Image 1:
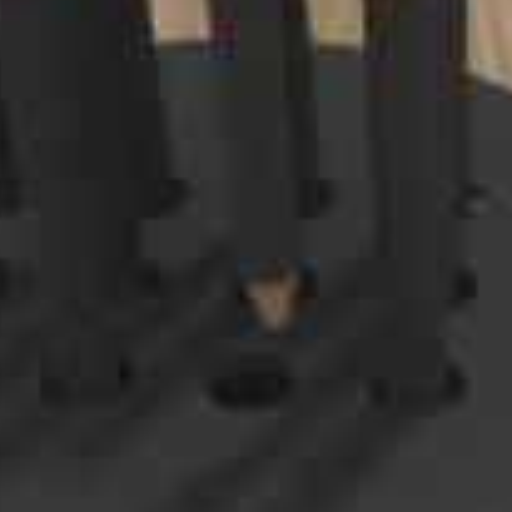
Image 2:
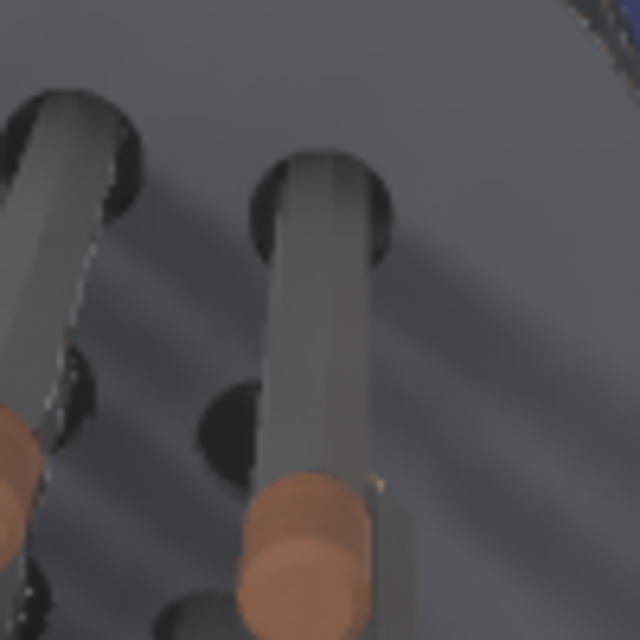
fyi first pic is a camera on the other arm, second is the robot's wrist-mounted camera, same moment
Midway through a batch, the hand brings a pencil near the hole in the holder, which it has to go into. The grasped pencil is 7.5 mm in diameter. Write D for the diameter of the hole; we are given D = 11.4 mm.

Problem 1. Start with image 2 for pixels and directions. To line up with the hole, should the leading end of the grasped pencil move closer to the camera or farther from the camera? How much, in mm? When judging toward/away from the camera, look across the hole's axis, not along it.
3.5 mm farther

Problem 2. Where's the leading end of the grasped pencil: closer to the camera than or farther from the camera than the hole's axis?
Closer

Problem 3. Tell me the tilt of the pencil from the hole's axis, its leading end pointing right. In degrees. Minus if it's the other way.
0
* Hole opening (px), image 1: (251, 381)
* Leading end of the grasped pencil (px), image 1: (276, 340)
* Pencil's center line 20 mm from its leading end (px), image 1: (261, 189)
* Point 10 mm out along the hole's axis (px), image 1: (243, 312)
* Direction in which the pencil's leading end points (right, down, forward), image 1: [0.02, 0.76, 0.65]
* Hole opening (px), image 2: (265, 444)
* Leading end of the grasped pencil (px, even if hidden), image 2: (363, 469)
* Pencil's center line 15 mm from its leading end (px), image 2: (363, 559)
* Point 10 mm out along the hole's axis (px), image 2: (260, 498)
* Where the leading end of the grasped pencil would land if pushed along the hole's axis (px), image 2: (363, 409)
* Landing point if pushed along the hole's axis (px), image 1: (284, 419)
